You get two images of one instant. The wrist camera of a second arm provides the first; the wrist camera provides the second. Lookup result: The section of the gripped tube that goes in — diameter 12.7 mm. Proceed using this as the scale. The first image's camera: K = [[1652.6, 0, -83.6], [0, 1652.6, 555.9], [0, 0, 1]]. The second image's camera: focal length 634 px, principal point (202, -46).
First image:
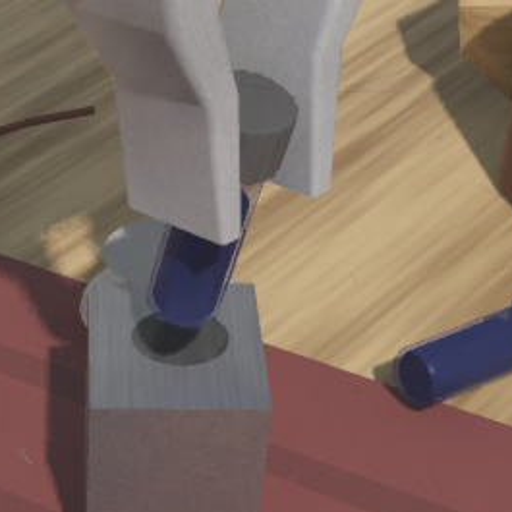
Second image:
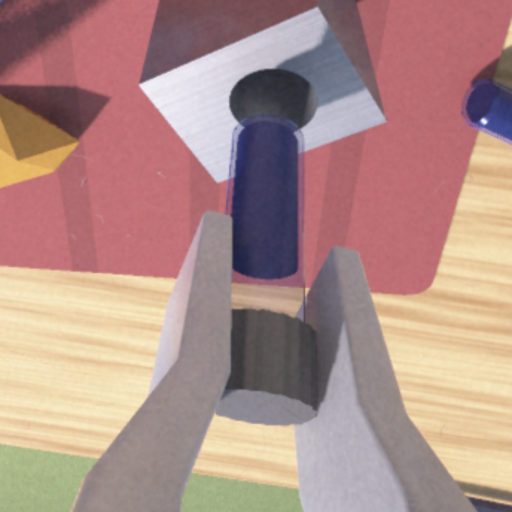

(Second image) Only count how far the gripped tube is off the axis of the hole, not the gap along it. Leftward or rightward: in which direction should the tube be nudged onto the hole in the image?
Rightward
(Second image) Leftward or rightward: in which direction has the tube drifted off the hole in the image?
Leftward
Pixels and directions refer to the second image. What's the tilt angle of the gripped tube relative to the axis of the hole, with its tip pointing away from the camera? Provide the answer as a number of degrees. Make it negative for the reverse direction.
-12
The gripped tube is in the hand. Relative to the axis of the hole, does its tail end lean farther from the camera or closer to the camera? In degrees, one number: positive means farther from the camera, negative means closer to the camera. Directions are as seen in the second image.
12
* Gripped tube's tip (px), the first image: (181, 304)
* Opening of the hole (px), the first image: (180, 337)
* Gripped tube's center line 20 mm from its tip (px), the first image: (211, 212)
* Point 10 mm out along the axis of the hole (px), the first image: (183, 287)
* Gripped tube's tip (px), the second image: (268, 132)
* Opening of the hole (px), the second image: (273, 103)
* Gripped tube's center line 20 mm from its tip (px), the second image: (263, 245)
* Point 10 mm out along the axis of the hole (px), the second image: (274, 142)
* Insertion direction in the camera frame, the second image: [0.07, -0.49, 0.87]
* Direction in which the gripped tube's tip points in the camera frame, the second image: [0.11, -0.66, 0.74]
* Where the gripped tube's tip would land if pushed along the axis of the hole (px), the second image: (267, 104)
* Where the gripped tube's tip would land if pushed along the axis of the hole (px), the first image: (179, 340)
